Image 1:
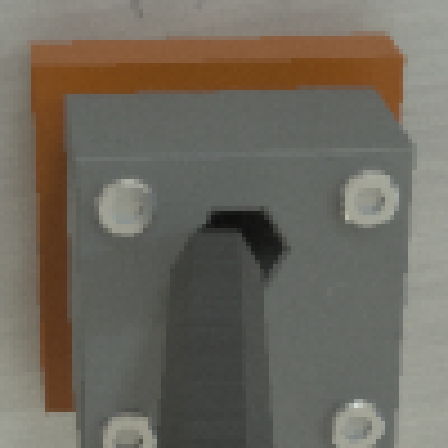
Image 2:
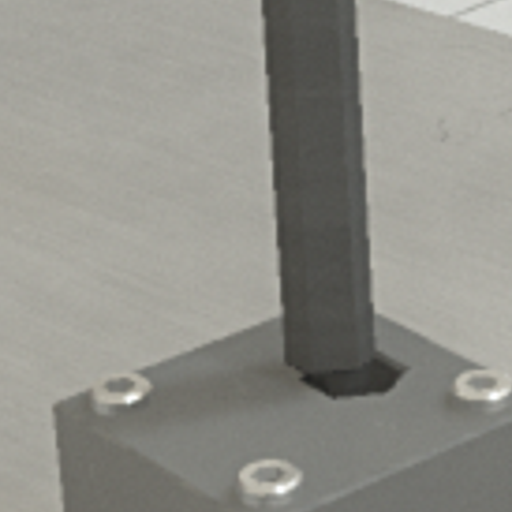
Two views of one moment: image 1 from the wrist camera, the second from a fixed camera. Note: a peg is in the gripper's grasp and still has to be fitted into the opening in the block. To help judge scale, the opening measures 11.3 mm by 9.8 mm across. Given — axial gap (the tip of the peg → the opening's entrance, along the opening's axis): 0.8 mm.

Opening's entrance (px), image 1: (237,252)
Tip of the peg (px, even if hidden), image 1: (216,267)
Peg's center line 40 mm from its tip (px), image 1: (215,402)
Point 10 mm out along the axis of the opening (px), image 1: (250,287)
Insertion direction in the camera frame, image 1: [-0.13, -0.43, 0.90]
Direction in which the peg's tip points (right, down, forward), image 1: [0.00, -0.34, 0.94]
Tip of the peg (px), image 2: (330,364)
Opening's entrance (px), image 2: (354,373)
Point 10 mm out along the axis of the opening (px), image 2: (350,295)
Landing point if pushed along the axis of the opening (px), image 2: (331,370)
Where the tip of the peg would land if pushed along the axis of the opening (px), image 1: (215,264)

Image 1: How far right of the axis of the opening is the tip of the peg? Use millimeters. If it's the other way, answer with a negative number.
-2.8

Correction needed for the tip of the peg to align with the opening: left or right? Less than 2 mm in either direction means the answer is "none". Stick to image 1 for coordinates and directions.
Right

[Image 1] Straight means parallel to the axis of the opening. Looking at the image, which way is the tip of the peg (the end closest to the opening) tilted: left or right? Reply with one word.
right

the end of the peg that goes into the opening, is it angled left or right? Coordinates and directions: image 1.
right

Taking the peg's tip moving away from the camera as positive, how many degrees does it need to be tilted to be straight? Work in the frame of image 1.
-7°

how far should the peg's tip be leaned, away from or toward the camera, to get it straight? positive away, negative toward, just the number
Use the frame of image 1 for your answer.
-7°
